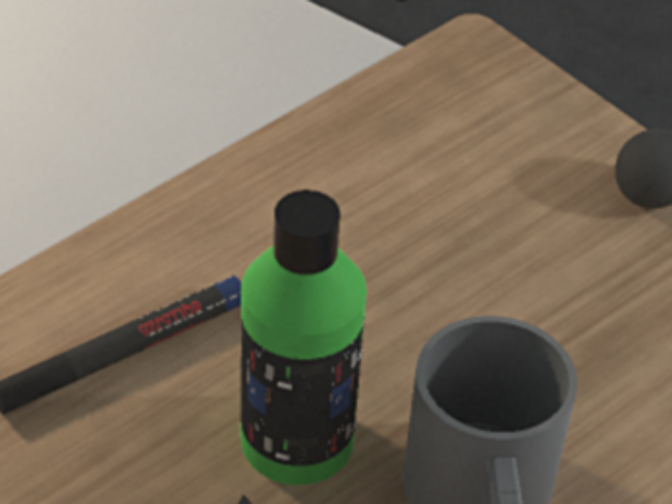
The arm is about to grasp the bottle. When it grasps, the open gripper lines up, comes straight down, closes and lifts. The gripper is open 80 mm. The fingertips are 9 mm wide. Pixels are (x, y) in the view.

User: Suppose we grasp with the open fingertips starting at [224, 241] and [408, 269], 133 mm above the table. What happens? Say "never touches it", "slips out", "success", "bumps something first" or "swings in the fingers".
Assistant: success
